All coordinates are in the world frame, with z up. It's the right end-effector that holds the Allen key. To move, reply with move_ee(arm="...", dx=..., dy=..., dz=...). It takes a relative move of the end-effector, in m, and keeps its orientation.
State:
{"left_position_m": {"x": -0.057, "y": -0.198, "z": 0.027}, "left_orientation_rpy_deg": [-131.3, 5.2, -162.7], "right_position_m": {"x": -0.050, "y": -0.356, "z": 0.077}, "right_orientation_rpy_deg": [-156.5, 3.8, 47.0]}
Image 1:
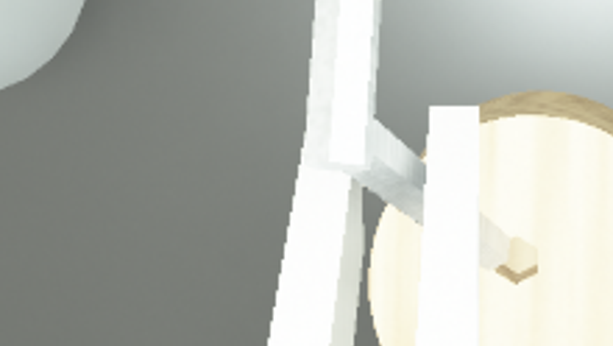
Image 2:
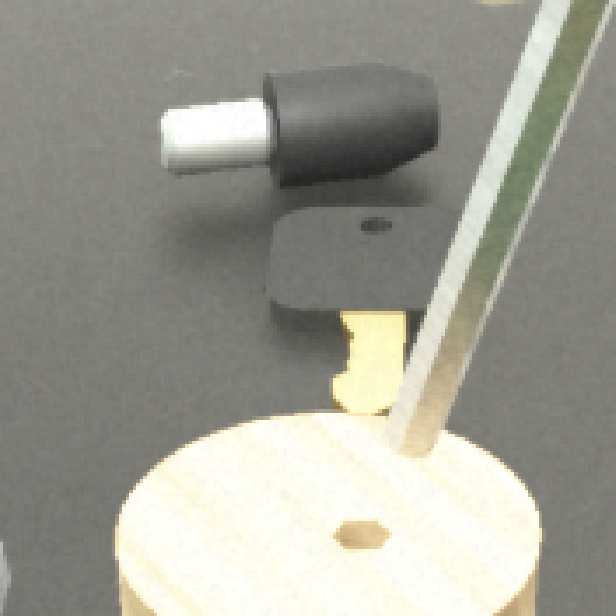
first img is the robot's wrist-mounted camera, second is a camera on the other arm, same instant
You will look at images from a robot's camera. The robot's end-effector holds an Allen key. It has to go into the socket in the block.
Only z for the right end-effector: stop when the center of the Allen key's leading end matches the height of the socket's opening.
move_ee(arm="right", dx=0.000, dy=0.000, dz=-0.010)
